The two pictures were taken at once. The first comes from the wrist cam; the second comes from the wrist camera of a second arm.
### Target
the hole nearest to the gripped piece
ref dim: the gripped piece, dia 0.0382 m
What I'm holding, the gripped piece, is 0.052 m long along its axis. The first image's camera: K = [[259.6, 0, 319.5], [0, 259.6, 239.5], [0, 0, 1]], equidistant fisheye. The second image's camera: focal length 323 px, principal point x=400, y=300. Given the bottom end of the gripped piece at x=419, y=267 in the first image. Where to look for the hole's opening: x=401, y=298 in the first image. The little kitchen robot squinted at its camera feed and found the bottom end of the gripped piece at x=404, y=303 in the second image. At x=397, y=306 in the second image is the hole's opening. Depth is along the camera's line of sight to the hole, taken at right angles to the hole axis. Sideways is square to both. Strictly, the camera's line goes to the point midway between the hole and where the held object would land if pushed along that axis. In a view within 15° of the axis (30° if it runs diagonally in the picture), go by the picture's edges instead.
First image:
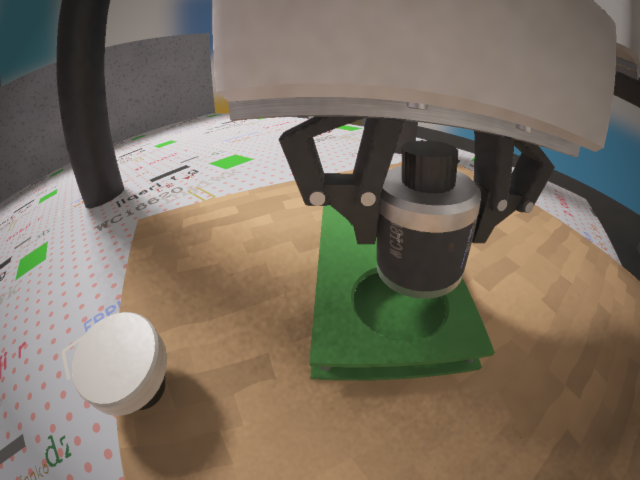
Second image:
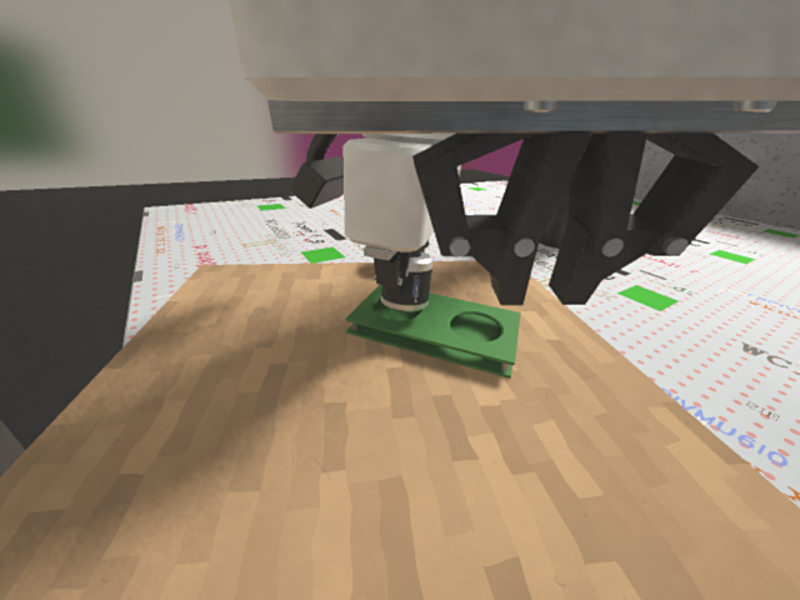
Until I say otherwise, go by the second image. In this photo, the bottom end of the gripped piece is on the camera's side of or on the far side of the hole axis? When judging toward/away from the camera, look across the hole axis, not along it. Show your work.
The second image: bottom at x=404, y=303, hole at x=397, y=306
The first image: bottom at x=419, y=267, hole at x=401, y=298
Let g be the gap along the axis, d the offset away from the second image's camera, and s the offset to the right in the second image
s ≈ 5.7 mm
In the second image it looks 2.9 mm out along the axis: 0.86 g + 0.51 d - 0.01 s = 2.9
In the first image it looks 14.9 mm out along the axis: 0.7 g - 0.49 d + 0.53 s = 14.9
Solving: g = 9.6 mm, d = -10.5 mm
=> camera's side
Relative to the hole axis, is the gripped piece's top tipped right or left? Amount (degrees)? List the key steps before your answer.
Bottom at x=404, y=303
20 mm back along its center line: x=406, y=280
If it were straight, that would be at x=405, y=281
The difference has a component of 0.7 px right
At about 1.27 px/mm, that's 0.7 / 1.27 = 0.6 mm
Its top leans asin(0.6 / 20) = 2° that way, so its bottom points left
=> 2° right
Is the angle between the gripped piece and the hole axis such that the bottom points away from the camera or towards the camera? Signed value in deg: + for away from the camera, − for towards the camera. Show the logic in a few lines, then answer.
If it were straight, the gripped piece would be seen about 60° from end-on
It's seen about 68° from end-on
Its top leans 68 - 60 = 8° away from the camera, so its bottom points towards the camera
=> -8
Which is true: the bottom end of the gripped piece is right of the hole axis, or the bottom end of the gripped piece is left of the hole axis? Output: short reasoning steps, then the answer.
Bottom at x=404, y=303, hole at x=397, y=306
Gap along the axis ≈ 9.7 mm
Pushed straight in, it lands at x=403, y=313
Its miss has a component of 6.8 px right
Scale that way ≈ 1.19 px/mm
Offset = 6.8 / 1.19 = 5.7 mm
=> right
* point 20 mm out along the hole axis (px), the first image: x=412, y=262
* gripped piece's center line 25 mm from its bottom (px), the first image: x=425, y=218
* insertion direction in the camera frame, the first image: [0.00, 0.81, 0.58]
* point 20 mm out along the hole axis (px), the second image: x=398, y=285
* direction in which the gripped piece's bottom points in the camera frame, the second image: [-0.08, 0.93, 0.36]
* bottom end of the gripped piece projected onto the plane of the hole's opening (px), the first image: x=414, y=283
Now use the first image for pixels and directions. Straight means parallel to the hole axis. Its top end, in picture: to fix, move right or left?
right
